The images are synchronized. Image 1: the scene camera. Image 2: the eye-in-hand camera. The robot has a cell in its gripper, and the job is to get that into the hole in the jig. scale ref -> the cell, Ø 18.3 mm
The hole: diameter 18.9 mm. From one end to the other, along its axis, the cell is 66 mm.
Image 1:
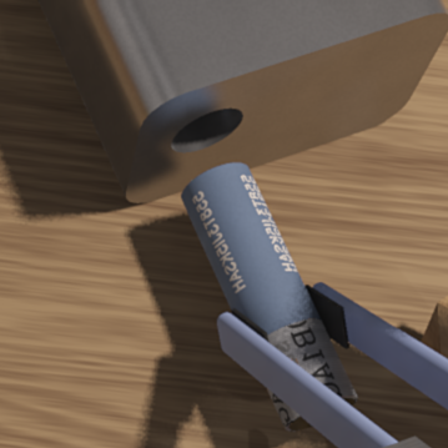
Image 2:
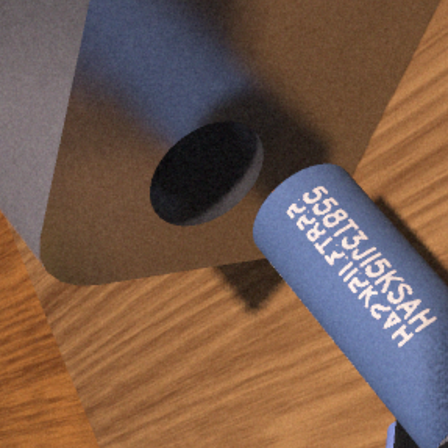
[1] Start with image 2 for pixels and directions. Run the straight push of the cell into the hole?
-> Not yet. Move the cell 7.2 mm left and 9.0 mm closer to the camera. Then slide it straight in.
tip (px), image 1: (214, 182)
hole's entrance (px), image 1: (207, 130)
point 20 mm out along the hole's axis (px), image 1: (240, 200)
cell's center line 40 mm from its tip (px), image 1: (278, 321)
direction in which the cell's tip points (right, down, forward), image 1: [-0.34, -0.87, 0.35]
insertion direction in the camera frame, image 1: [-0.36, -0.88, 0.31]
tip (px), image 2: (302, 209)
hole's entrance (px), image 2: (209, 176)
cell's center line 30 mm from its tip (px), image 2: (419, 348)
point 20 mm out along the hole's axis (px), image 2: (290, 268)
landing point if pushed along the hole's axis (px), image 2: (269, 173)
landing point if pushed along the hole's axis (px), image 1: (200, 153)

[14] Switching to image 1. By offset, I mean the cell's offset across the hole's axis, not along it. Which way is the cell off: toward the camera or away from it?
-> Away from the camera, 10.8 mm.

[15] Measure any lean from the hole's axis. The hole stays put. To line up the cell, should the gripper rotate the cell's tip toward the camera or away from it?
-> Rotate the tip 2° toward the camera.

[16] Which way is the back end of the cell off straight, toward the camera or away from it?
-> Toward the camera, by 2°.
